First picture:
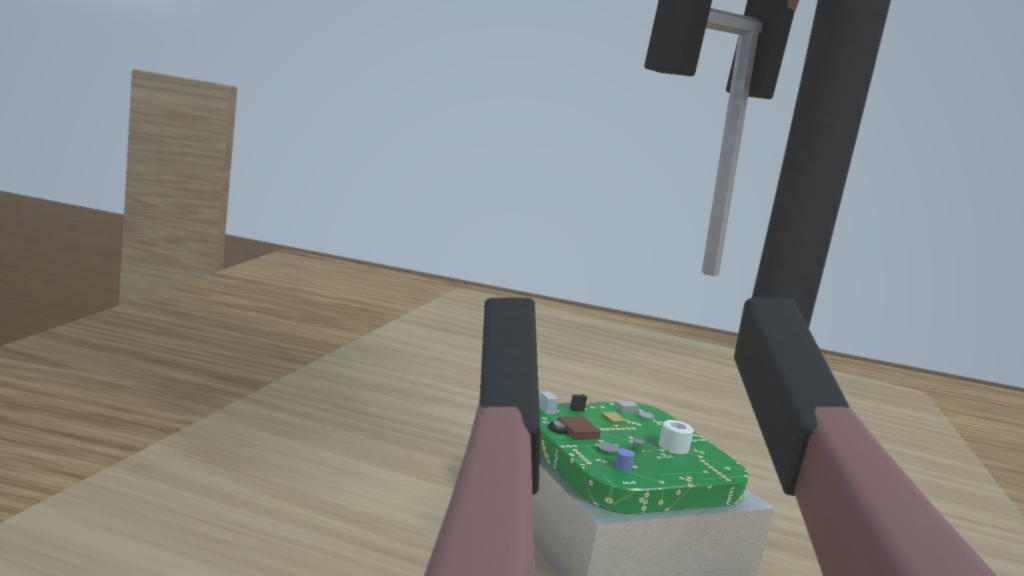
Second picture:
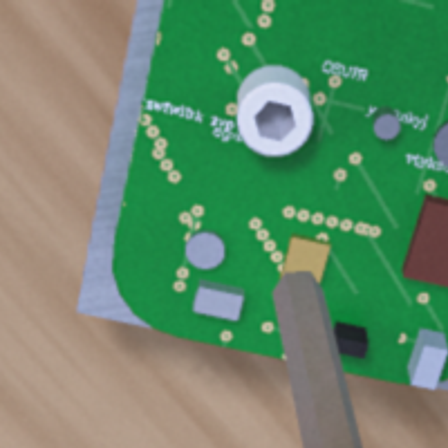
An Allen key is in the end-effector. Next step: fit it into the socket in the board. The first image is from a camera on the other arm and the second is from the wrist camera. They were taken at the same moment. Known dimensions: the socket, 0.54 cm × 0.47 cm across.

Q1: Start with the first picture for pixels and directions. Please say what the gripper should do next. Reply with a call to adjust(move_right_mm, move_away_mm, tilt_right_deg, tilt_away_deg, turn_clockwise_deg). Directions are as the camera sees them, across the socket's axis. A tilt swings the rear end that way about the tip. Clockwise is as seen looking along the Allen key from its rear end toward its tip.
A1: adjust(0.6, 0.7, 3, 2, 14)
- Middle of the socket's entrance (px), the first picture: [678, 425]
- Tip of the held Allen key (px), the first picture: [710, 274]
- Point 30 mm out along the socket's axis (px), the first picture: [699, 330]
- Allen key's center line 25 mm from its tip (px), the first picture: [724, 187]
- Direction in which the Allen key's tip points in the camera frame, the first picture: [-0.10, 0.97, 0.24]
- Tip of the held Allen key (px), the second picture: [297, 290]
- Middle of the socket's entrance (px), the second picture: [275, 121]
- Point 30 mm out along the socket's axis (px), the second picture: [282, 219]
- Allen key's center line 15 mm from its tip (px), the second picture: [314, 365]
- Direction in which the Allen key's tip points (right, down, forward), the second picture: [-0.09, -0.58, 0.81]
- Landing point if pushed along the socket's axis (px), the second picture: [282, 121]
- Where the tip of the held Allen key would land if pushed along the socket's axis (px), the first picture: [676, 426]
